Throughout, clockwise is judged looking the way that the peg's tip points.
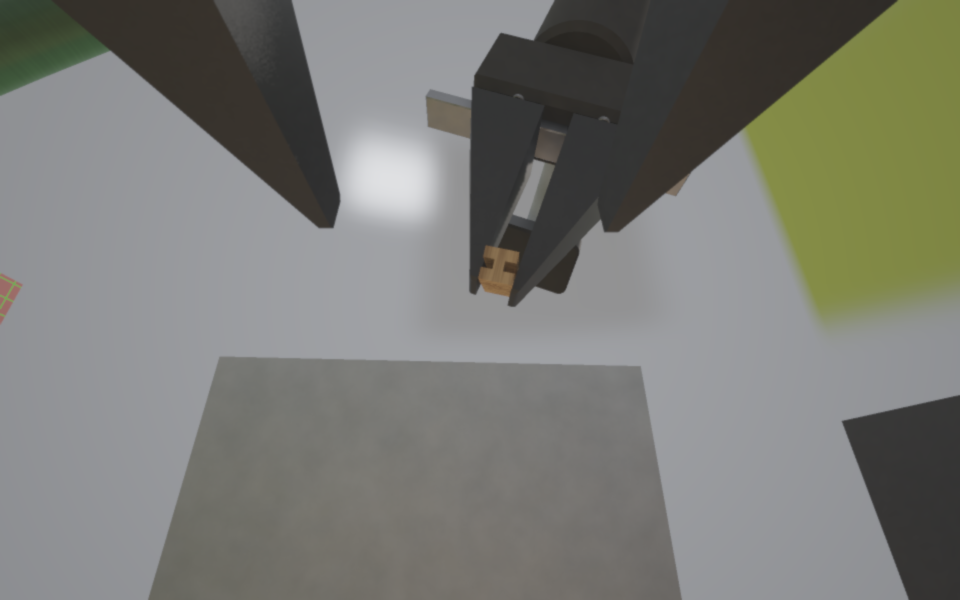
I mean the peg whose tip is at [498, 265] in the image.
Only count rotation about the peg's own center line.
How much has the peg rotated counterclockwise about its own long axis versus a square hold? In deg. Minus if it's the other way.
-6
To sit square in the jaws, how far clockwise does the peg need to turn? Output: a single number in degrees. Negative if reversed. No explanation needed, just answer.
-6
